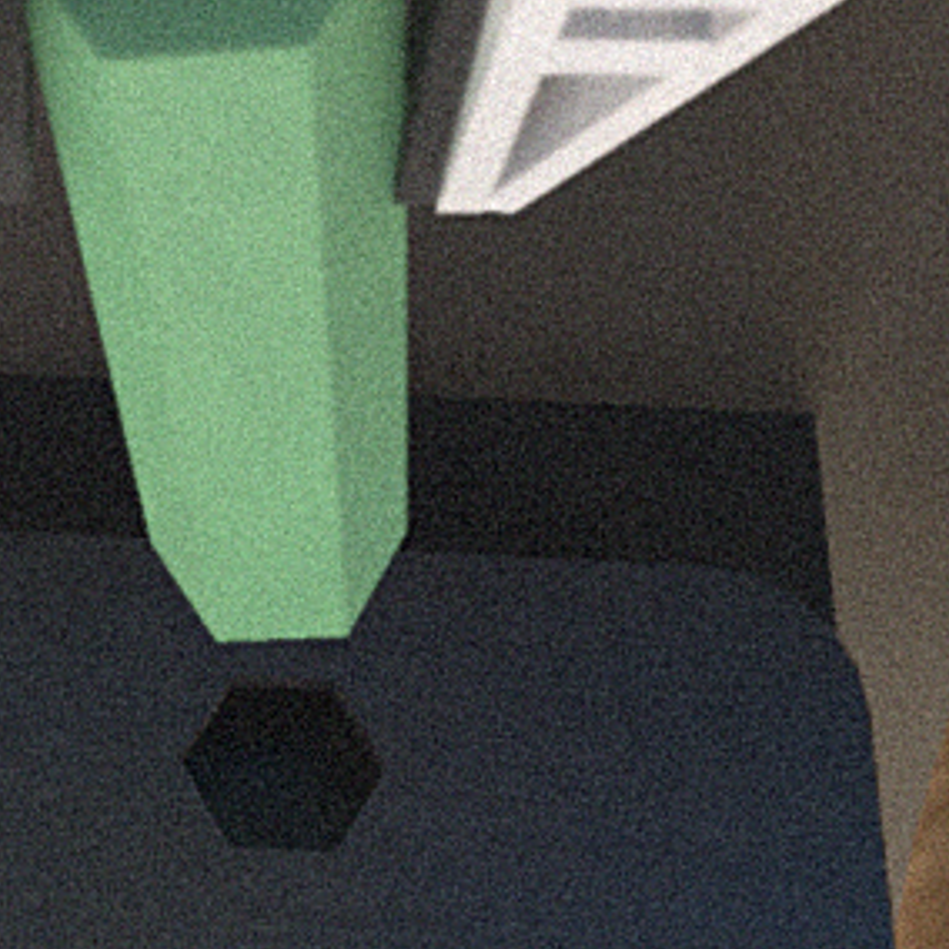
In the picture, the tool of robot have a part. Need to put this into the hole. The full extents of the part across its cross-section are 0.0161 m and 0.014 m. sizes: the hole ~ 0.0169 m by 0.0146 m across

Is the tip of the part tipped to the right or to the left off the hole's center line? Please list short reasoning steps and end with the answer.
Tip at (278, 536)
50 mm back along its center line: (217, 41)
If it were straight, that would be at (372, 53)
The difference has a component of 153.3 px to the left
At about 23.09 px/mm, that's 153.3 / 23.09 = 6.6 mm
Its back end leans asin(6.6 / 50) = 8° that way, so its tip points to the right
So: Right
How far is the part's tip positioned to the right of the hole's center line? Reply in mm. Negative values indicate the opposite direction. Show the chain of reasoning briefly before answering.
Tip at (278, 536), hole at (283, 762)
Gap along the axis ≈ 43.2 mm
Pushed straight in, it lands at (235, 759)
Its miss has a component of 48.1 px to the left
Scale that way ≈ 12.41 px/mm
Offset = 48.1 / 12.41 = 3.9 mm
So: -3.9
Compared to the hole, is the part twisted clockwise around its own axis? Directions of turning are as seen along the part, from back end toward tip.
No
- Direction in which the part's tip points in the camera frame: [0.12, 0.45, 0.88]
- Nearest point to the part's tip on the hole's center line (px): (340, 540)
